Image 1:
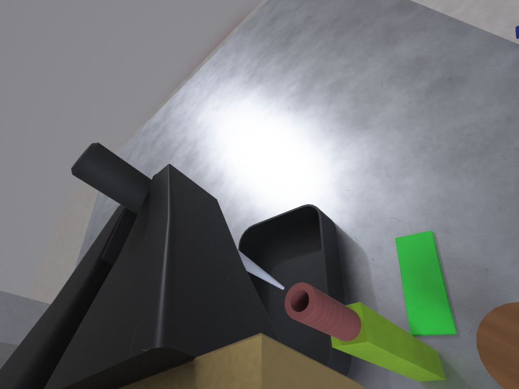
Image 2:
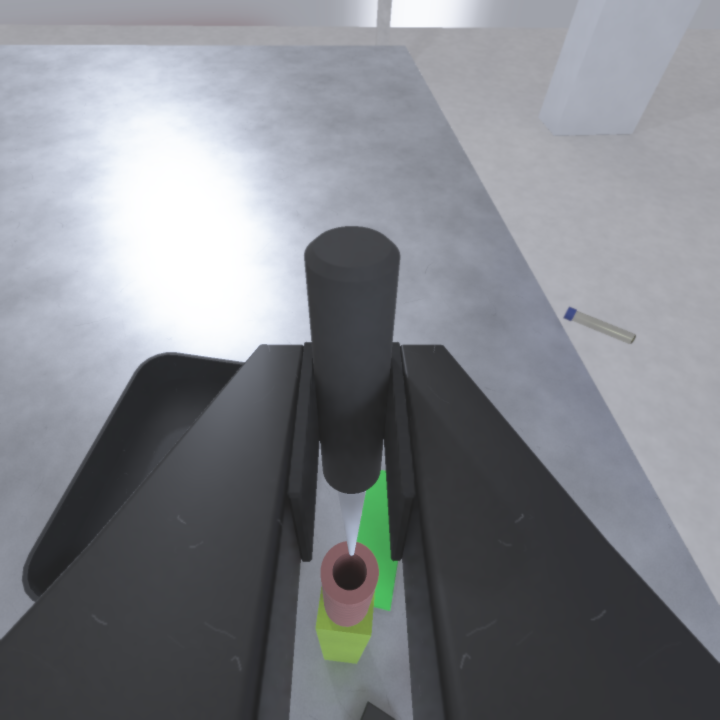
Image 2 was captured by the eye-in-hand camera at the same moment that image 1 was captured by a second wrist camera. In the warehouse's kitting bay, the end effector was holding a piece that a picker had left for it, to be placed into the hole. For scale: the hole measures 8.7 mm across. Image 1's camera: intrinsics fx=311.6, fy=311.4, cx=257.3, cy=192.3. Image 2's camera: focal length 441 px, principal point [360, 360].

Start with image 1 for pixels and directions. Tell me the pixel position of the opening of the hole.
[299, 300]
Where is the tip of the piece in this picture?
[283, 288]
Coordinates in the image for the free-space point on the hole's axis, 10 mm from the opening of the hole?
[284, 293]
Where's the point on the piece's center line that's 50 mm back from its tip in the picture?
[179, 219]
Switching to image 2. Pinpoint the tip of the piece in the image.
[351, 552]
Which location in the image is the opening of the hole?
[349, 571]
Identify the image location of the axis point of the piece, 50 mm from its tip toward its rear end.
[351, 424]
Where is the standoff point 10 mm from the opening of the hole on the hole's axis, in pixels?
[350, 561]
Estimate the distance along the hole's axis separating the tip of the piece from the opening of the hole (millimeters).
11.0 mm
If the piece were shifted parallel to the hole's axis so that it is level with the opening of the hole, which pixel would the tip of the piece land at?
[350, 564]
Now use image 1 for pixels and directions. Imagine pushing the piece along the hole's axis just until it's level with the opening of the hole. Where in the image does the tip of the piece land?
[299, 296]
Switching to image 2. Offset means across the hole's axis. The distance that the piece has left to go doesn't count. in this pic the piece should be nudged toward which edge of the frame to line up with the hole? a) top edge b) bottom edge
b
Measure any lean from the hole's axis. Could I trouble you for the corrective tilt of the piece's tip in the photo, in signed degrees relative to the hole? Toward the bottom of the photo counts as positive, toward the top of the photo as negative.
-6.7°
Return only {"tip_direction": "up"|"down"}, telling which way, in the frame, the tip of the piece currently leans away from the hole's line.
{"tip_direction": "down"}
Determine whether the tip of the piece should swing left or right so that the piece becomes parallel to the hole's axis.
Left
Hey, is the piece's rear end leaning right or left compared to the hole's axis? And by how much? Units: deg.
Left, 1.6 deg
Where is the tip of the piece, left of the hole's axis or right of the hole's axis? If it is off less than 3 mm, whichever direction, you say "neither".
neither
